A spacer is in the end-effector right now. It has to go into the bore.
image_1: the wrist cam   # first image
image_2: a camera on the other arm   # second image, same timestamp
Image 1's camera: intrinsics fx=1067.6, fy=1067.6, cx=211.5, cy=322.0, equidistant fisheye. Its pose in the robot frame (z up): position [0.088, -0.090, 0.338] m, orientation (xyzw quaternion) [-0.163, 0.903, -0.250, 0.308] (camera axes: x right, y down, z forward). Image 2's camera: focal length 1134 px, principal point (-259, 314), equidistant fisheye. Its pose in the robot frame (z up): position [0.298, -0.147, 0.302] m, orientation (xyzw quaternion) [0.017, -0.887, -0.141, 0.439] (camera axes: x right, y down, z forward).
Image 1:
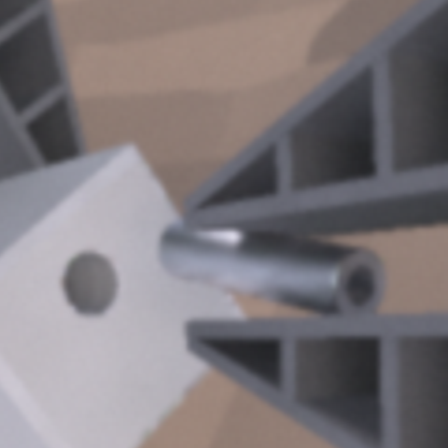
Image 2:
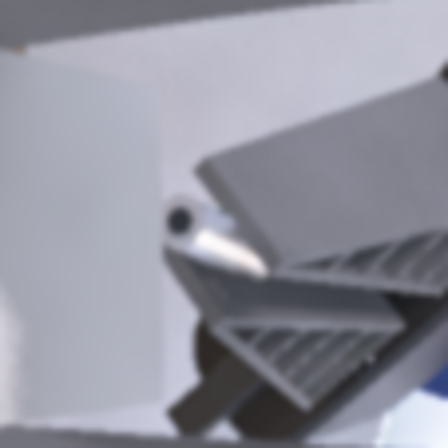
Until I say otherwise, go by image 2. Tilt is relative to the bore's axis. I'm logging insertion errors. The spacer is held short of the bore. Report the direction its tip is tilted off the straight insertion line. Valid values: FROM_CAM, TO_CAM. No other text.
TO_CAM
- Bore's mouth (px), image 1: (93, 283)
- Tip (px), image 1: (184, 248)
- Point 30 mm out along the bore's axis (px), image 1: (253, 269)
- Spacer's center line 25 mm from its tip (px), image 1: (341, 281)
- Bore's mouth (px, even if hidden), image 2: (97, 247)
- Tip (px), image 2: (179, 221)
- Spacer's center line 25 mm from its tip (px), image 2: (248, 253)
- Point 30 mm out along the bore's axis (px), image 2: (227, 253)
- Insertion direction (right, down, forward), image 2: [-0.80, 0.02, -0.60]
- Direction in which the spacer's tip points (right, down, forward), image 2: [-0.71, -0.11, -0.70]
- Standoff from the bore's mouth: 15.9 mm
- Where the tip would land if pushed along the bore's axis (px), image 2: (105, 215)
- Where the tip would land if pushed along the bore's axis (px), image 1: (107, 258)

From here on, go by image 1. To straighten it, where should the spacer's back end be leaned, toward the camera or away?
It should be leaned away from the camera.

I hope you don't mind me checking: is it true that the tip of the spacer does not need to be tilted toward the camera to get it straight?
No
